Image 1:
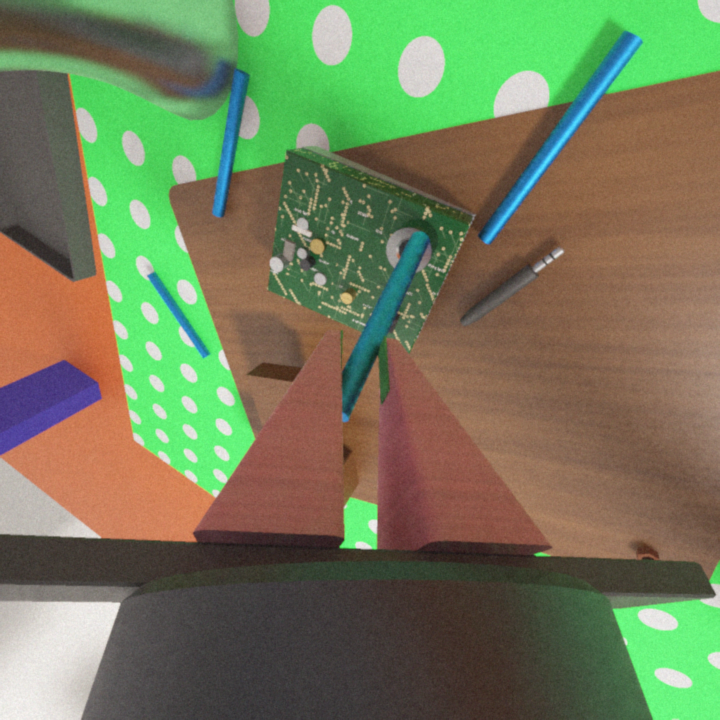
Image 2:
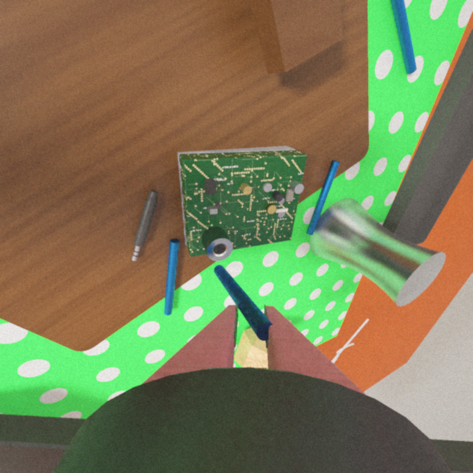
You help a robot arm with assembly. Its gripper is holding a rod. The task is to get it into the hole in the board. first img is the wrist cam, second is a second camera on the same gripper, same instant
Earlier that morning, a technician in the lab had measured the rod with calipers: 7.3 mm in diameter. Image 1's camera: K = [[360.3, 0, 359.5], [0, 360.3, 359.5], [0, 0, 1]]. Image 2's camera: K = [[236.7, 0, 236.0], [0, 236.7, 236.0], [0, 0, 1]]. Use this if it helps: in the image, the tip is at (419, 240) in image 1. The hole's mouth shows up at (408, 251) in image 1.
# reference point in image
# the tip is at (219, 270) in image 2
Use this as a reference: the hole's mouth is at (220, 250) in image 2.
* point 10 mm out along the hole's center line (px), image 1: (402, 258)
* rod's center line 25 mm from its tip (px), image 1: (398, 284)
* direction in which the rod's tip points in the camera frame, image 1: [0.38, -0.77, 0.51]
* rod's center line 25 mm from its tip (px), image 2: (229, 283)
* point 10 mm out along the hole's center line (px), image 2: (224, 258)
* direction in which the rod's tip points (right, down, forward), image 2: [-0.30, -0.16, 0.94]
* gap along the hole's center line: 9.8 mm
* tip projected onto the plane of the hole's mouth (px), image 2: (215, 261)
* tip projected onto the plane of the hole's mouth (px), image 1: (424, 233)
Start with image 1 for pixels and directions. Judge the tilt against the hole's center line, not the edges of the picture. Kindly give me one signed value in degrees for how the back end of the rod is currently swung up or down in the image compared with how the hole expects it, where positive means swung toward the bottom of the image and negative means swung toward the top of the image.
+21°
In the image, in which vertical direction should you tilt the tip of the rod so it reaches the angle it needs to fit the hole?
Down
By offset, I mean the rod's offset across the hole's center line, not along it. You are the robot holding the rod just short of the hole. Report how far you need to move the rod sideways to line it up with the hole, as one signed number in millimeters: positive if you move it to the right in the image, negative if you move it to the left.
-6.0 mm
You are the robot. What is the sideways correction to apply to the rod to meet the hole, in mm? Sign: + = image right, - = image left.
-6.0 mm
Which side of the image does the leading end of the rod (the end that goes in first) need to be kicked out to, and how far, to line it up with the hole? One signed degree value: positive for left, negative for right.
4°
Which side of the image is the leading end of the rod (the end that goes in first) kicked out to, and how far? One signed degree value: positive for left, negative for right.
-4°
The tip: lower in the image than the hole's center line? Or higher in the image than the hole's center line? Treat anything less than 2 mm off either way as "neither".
higher
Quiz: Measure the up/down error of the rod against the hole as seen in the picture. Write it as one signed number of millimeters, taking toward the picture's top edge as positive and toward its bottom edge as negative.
+7.6 mm
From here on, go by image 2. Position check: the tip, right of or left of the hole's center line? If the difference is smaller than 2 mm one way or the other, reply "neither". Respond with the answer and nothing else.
left
